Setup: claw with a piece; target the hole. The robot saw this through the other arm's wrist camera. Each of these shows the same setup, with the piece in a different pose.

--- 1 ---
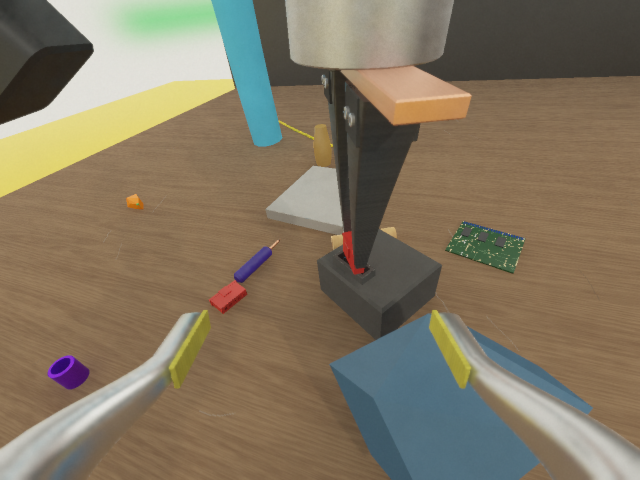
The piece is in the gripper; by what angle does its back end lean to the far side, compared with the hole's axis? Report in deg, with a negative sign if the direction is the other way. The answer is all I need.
-1
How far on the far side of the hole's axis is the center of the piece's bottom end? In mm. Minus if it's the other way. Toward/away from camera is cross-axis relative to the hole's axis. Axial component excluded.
-0.1
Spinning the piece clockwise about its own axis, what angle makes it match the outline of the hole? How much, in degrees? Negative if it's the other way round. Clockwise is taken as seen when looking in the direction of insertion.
-24
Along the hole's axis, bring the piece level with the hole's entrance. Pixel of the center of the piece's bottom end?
[352, 262]
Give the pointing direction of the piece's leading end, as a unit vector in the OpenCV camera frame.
[0.05, 0.76, 0.65]

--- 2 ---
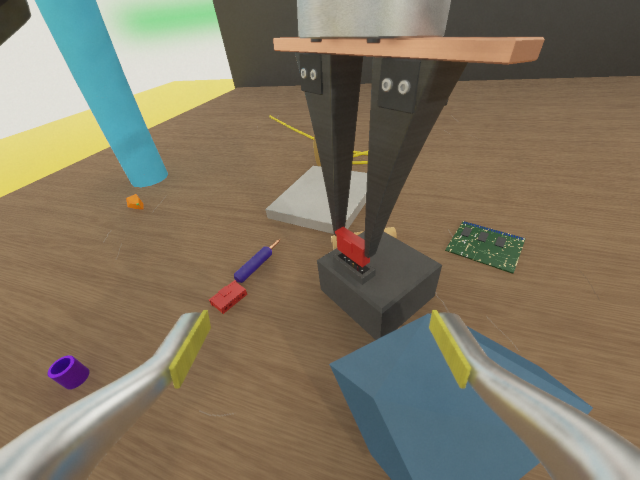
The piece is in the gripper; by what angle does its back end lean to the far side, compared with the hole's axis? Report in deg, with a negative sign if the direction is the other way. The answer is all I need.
0
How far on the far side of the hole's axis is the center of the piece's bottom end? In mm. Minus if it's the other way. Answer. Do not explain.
0.0
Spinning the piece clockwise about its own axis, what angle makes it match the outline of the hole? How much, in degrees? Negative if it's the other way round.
0
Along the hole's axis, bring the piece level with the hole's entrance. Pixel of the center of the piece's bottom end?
[353, 262]
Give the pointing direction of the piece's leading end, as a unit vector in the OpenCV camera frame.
[0.09, 0.77, 0.63]

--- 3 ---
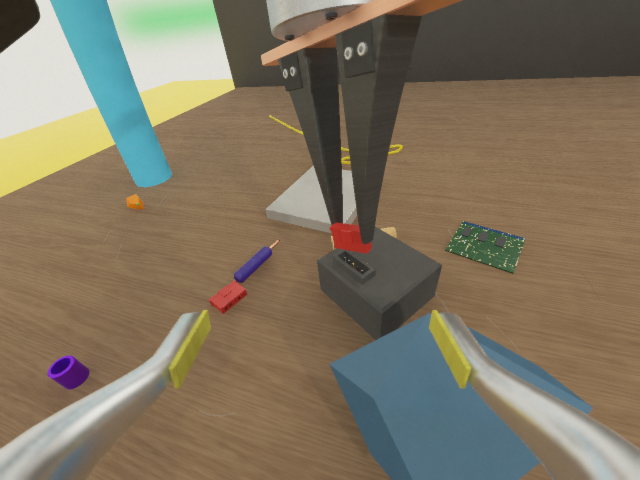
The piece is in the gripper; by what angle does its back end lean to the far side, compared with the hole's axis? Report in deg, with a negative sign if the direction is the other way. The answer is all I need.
10
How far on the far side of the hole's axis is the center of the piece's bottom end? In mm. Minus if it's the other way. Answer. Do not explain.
-0.1
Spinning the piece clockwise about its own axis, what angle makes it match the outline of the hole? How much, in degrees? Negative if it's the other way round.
18
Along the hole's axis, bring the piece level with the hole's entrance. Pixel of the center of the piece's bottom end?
[353, 262]
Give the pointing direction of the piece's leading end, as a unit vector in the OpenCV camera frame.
[0.21, 0.85, 0.48]

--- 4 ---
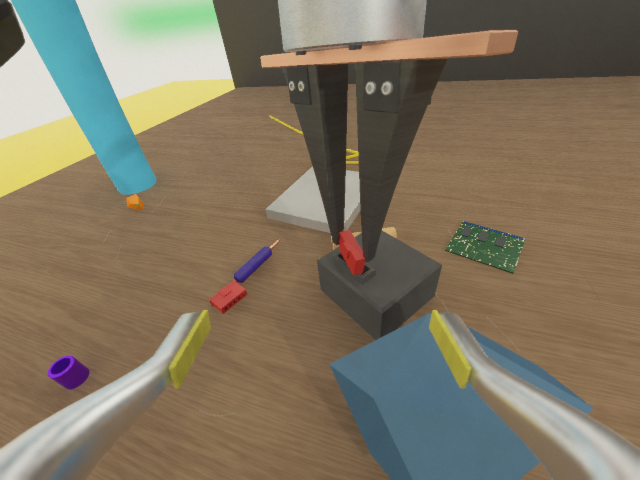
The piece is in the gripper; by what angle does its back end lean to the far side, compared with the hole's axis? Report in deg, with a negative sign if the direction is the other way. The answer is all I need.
-6
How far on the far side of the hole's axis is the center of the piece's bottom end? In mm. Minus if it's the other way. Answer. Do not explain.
-1.8
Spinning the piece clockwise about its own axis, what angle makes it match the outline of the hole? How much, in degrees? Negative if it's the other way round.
-18
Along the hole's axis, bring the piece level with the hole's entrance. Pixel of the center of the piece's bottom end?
[350, 264]
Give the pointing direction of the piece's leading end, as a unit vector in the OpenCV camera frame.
[-0.02, 0.70, 0.72]

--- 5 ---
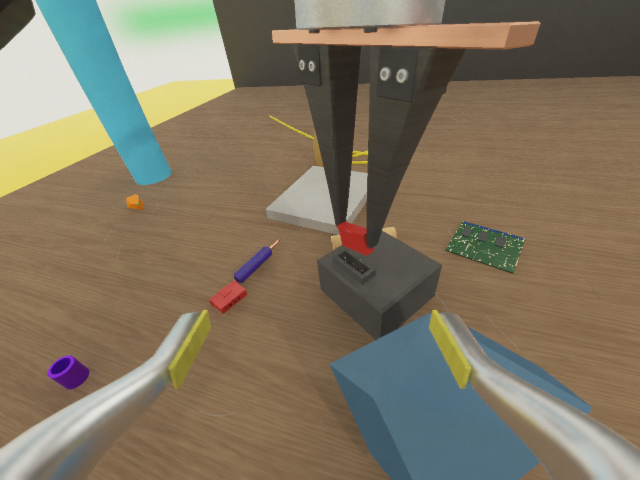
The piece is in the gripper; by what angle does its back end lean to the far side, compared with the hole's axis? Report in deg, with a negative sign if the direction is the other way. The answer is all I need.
11
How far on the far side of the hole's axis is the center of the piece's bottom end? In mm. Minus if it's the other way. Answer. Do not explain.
3.4
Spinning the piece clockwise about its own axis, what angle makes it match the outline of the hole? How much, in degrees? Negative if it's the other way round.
0
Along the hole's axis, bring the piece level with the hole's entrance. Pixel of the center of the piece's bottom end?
[357, 258]
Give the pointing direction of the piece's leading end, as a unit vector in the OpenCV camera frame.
[0.24, 0.86, 0.46]

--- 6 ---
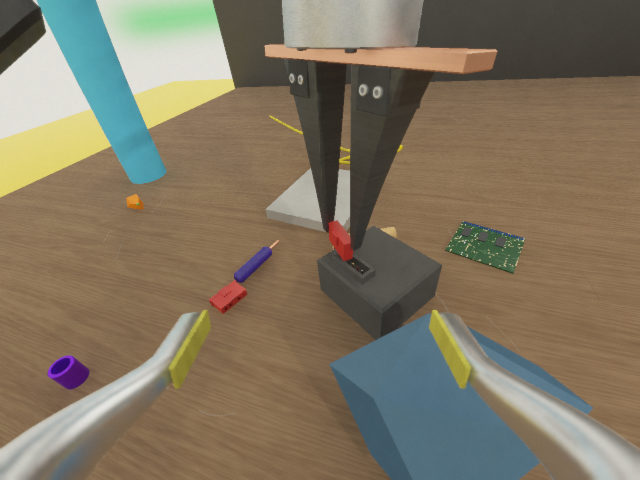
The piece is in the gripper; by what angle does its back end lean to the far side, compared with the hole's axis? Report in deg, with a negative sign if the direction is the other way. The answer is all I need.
-1
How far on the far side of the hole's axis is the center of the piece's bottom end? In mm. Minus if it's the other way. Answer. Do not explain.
11.4
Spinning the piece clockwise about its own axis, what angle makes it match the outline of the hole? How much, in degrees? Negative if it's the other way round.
-16
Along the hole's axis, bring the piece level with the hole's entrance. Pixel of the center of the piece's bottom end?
[340, 251]
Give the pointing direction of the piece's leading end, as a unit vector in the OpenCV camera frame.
[0.04, 0.76, 0.65]

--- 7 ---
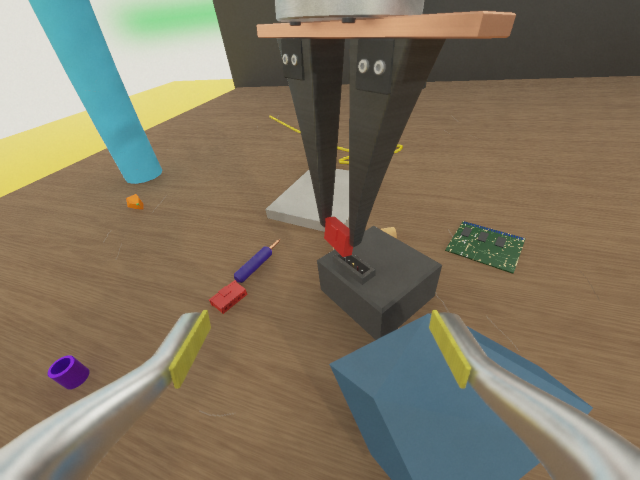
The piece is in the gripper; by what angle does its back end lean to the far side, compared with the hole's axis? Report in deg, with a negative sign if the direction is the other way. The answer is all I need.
9
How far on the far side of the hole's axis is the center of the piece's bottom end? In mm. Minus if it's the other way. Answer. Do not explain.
2.1
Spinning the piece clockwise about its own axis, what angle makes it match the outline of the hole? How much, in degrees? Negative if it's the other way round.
-10
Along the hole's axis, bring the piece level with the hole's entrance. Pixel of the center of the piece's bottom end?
[338, 260]
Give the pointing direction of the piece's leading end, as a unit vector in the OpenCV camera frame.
[-0.08, 0.85, 0.51]
